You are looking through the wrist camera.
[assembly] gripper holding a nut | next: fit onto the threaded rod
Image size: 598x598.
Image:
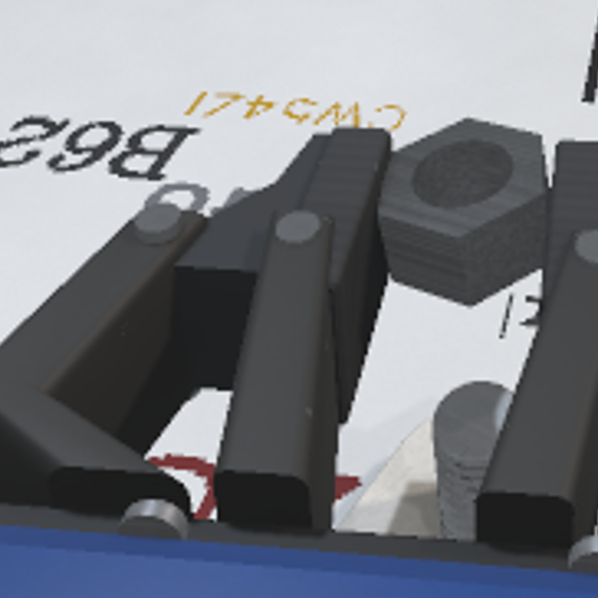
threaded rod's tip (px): [477, 417]
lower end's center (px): [475, 240]
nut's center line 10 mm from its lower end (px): [462, 173]
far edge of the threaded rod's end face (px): [475, 379]
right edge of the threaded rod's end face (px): [523, 412]
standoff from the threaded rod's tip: 22.8 mm
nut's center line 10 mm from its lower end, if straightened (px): [471, 174]
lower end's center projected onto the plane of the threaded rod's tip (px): [483, 378]
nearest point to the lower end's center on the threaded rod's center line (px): [468, 276]
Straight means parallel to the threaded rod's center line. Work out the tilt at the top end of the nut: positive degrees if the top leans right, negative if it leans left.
-5.8°
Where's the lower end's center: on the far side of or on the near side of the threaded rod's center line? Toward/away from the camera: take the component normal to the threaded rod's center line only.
far side
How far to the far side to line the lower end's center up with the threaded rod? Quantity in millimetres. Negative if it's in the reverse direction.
-5.7
